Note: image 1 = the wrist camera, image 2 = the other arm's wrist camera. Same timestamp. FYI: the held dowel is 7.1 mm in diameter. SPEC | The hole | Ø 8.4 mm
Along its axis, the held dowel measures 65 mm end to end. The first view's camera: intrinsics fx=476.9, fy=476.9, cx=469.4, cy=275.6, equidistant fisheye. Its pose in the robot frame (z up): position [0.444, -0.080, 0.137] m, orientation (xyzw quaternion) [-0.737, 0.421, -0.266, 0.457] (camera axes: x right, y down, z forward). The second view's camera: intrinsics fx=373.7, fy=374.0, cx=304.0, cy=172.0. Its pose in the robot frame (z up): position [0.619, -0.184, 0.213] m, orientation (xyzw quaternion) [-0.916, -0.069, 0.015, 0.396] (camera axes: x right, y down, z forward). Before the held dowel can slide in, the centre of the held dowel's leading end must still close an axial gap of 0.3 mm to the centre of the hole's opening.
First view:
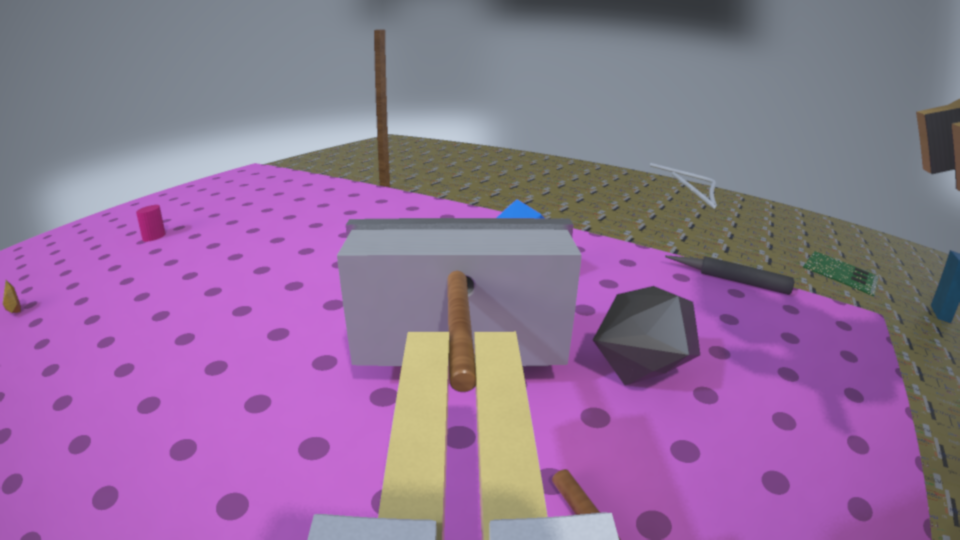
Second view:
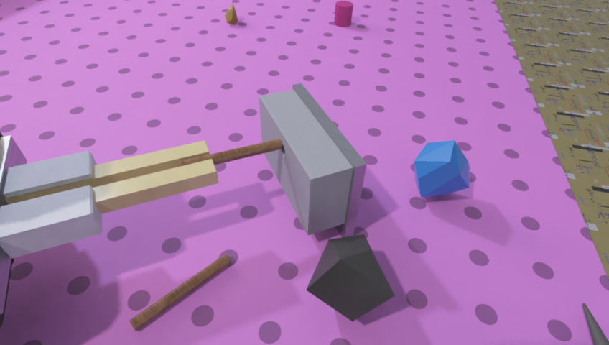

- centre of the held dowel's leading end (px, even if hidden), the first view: (456, 278)
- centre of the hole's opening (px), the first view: (463, 286)
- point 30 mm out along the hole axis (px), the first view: (464, 328)
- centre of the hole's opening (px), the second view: (282, 149)
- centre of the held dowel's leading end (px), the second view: (280, 143)
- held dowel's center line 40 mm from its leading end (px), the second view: (221, 157)
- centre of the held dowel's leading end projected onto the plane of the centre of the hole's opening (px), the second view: (281, 143)
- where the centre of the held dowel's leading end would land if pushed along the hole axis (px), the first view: (456, 278)
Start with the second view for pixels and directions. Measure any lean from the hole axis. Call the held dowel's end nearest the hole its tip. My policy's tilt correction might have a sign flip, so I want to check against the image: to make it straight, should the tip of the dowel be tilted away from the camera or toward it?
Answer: The tip should be tilted toward the camera.
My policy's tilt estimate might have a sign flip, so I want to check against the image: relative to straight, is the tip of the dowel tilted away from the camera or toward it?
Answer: The tip is tilted away from the camera.
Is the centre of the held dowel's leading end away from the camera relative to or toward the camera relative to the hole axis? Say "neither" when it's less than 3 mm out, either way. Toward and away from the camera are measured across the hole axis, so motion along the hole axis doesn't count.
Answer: neither
